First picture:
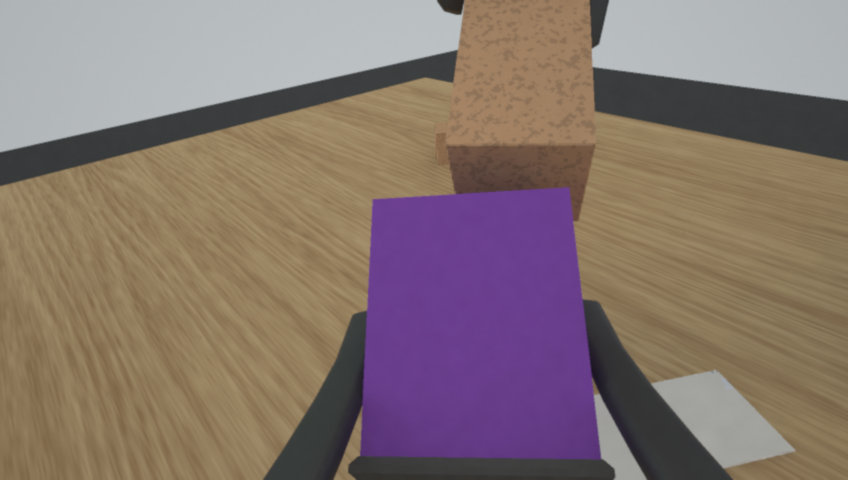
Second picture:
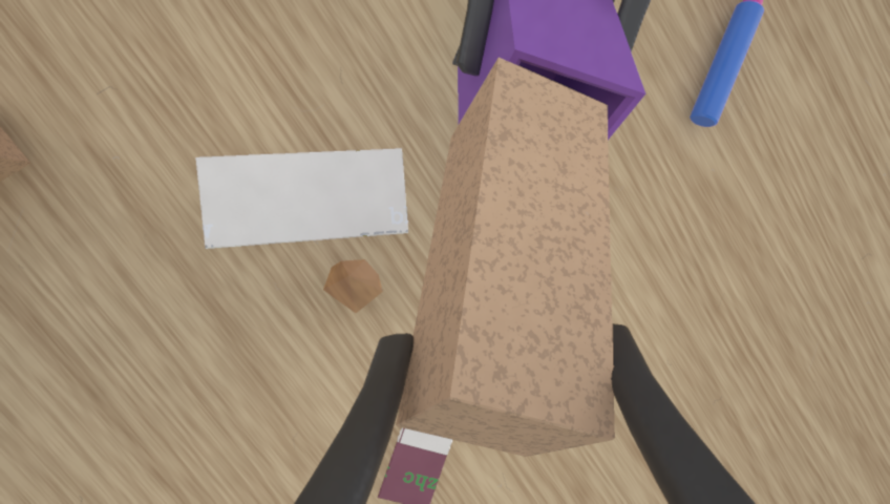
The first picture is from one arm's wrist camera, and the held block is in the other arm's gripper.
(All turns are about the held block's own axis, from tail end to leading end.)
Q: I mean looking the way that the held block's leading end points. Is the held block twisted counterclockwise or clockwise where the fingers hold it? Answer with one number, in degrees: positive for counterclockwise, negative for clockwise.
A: -28.1

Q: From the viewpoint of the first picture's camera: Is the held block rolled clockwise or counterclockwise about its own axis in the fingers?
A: counterclockwise

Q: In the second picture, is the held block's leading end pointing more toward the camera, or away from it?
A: away
